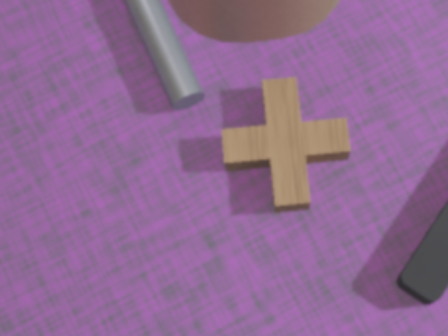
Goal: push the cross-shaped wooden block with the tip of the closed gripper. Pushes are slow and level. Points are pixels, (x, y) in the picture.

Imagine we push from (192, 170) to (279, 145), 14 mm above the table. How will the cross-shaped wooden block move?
It slides along with almost no turn.
